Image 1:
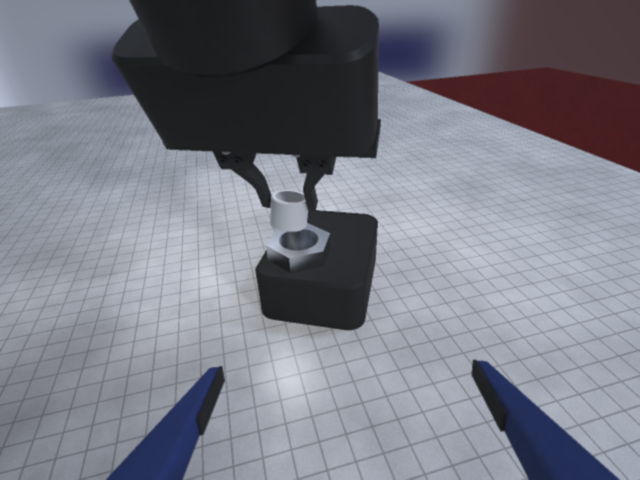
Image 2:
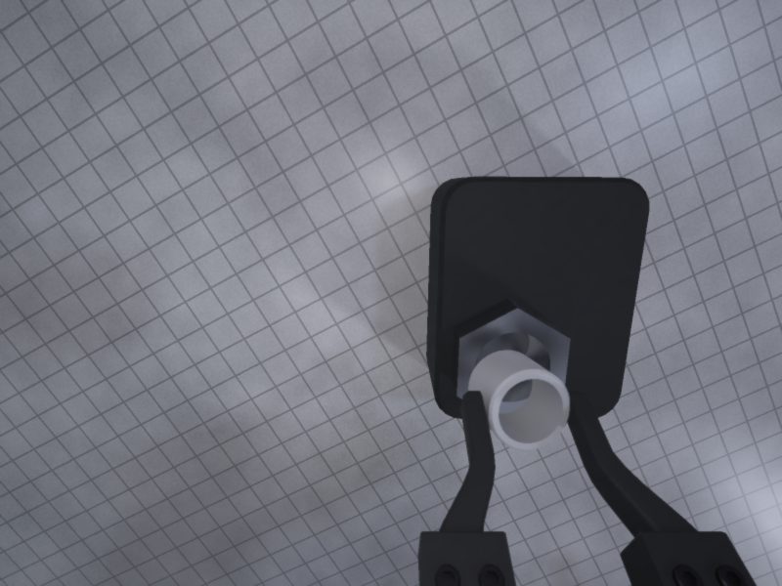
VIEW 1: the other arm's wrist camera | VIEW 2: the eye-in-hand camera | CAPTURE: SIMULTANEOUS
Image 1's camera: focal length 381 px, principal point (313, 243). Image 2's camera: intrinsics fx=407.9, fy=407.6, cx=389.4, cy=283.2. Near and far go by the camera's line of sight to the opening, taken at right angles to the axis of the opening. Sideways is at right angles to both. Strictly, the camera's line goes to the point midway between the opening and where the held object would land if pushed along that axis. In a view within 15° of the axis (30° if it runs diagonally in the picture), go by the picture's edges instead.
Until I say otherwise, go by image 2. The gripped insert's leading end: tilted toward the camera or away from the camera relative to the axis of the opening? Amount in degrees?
away, 1°
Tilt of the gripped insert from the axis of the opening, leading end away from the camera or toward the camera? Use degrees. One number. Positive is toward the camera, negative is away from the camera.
-1
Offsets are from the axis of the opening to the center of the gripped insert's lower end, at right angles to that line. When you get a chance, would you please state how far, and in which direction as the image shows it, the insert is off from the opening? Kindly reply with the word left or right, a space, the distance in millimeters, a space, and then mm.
left 5.2 mm
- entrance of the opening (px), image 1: (298, 239)
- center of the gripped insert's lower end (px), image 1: (288, 223)
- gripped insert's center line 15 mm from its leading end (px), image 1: (290, 200)
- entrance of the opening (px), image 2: (512, 368)
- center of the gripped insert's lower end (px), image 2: (504, 386)
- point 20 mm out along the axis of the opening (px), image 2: (533, 398)
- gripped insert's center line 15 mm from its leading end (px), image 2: (526, 407)
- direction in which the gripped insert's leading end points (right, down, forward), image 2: [-0.12, -0.13, 0.98]
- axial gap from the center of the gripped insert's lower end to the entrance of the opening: 11.5 mm
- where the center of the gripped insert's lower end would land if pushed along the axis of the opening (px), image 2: (495, 369)
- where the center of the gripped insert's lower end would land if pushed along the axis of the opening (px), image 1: (289, 238)
